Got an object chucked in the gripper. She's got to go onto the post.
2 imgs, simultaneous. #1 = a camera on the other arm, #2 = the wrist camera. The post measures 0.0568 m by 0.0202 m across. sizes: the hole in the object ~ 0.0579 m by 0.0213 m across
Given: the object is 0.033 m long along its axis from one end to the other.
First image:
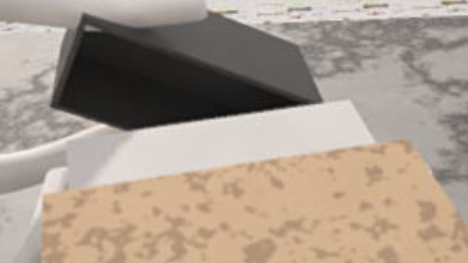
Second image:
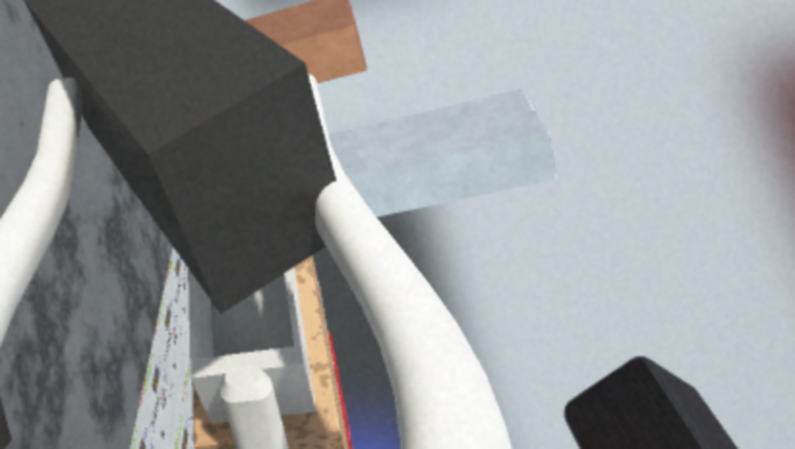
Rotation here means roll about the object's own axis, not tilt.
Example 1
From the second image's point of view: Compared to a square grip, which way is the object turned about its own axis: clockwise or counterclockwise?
counterclockwise

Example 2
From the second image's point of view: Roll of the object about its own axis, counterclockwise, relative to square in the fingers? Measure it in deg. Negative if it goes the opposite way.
25.9

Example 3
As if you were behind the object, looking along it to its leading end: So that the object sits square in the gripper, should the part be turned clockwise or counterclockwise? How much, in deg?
25.9° clockwise

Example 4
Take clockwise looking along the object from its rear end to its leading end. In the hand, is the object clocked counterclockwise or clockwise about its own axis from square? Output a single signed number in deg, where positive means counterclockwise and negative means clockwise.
25.9

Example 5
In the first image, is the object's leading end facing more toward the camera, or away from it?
toward
